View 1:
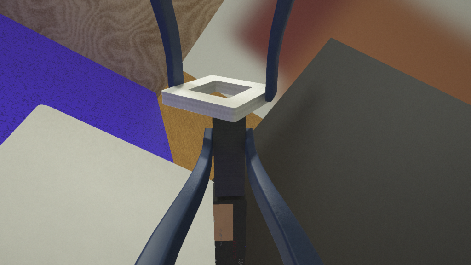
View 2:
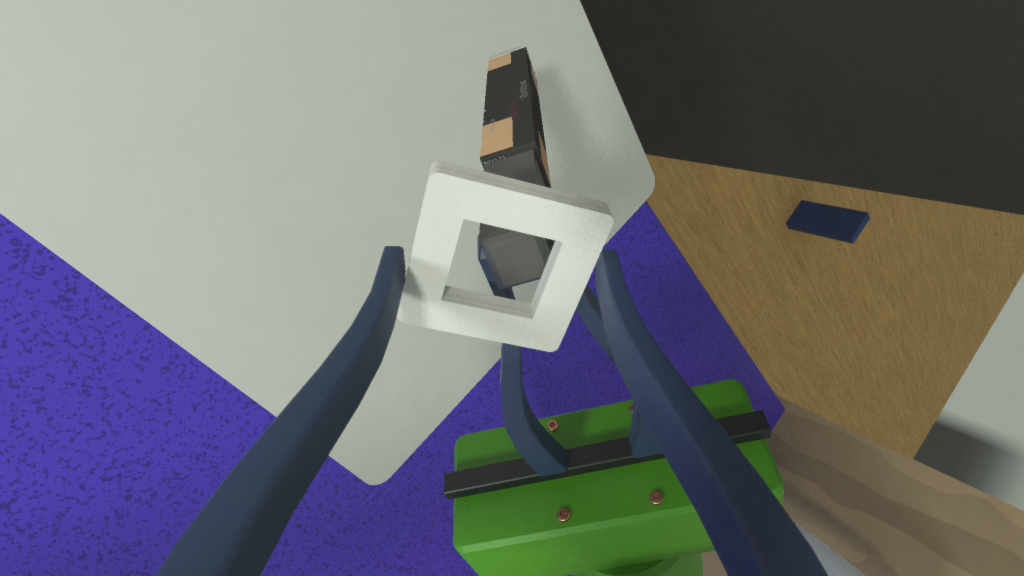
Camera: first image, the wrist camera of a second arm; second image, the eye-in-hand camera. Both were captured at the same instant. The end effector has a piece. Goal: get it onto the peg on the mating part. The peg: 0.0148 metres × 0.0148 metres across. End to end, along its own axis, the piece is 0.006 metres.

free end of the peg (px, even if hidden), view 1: (228, 108)
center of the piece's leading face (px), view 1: (221, 101)
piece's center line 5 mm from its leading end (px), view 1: (221, 90)
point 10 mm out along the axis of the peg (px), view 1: (228, 86)
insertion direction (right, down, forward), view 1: [0.00, 0.91, 0.41]
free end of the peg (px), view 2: (519, 262)
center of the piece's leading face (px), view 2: (499, 257)
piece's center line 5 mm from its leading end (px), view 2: (500, 269)
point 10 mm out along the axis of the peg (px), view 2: (520, 287)
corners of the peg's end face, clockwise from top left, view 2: (489, 250), (534, 237), (548, 274), (504, 286)
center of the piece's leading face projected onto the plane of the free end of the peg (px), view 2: (499, 252)
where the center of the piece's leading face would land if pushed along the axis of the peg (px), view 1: (221, 105)

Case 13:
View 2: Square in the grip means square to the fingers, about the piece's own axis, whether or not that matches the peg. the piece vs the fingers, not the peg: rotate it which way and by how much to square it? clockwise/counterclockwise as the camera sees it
counterclockwise, 15°

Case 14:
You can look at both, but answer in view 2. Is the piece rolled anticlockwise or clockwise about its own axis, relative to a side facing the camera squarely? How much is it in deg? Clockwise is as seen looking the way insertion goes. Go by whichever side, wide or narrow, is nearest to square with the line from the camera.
17 degrees clockwise

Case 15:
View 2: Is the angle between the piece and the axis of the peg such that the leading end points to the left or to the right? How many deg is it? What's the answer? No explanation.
2 degrees left

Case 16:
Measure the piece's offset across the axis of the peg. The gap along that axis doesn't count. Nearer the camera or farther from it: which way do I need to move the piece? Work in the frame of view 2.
Farther from it.

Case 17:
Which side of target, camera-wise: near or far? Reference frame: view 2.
Near.

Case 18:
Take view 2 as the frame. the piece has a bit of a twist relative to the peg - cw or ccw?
cw

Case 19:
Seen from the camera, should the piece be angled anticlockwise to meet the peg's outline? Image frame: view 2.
Yes
